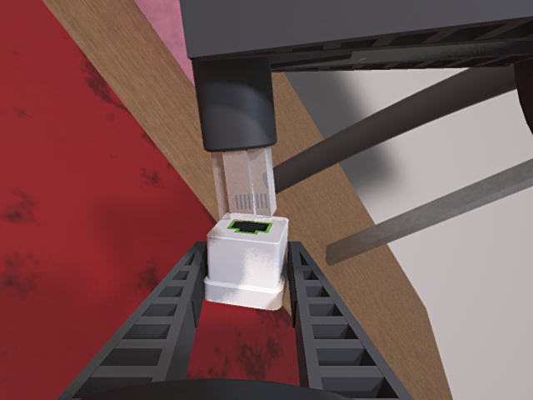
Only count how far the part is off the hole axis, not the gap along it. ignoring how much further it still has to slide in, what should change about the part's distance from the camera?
make it farther

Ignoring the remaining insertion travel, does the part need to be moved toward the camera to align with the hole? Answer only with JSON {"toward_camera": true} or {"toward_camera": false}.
{"toward_camera": false}

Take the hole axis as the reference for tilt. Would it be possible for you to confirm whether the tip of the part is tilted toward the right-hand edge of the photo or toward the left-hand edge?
It is tilted toward the right-hand edge.

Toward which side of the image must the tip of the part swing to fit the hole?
Left

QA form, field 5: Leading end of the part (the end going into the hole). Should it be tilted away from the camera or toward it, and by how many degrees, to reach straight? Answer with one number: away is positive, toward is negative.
5°

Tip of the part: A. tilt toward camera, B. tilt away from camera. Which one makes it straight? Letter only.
B

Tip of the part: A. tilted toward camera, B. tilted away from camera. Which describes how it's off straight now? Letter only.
A
